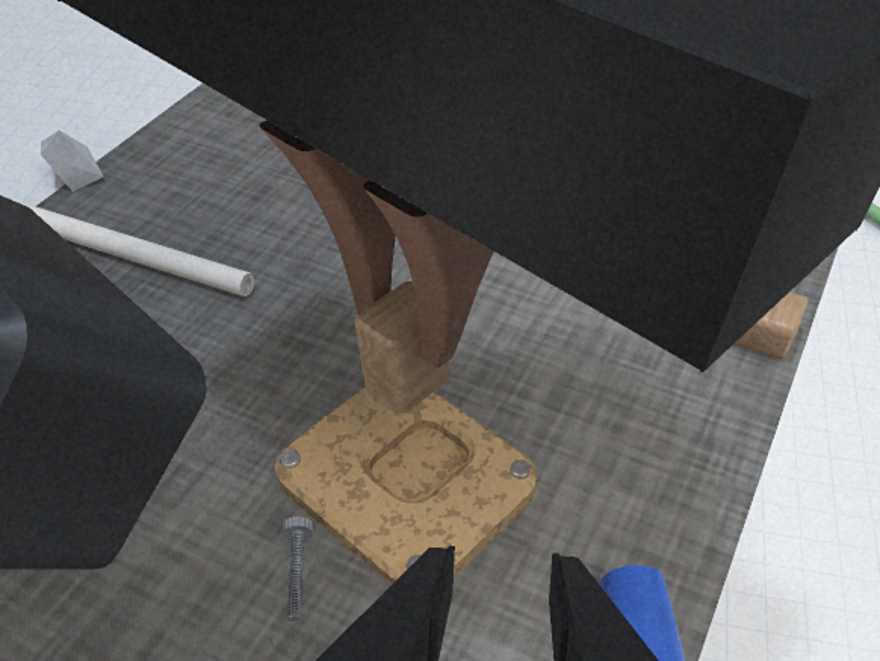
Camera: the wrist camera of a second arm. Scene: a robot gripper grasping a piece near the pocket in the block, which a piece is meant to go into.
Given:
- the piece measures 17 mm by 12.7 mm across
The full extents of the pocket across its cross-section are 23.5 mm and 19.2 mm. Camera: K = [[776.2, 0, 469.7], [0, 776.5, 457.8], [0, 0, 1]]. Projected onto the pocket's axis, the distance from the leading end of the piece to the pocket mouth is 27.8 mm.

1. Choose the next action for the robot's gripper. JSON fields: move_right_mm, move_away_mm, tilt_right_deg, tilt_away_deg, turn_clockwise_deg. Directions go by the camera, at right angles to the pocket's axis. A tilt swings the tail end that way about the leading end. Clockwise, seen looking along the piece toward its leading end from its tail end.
{"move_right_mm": 0.9, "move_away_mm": 0.4, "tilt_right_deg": 0, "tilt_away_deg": 0, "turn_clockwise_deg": 0}
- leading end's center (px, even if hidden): (408, 383)
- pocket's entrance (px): (419, 455)
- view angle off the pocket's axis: 37°
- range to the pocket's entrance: 19.8 cm
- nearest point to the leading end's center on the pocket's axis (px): (412, 382)
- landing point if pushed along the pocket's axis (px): (415, 457)
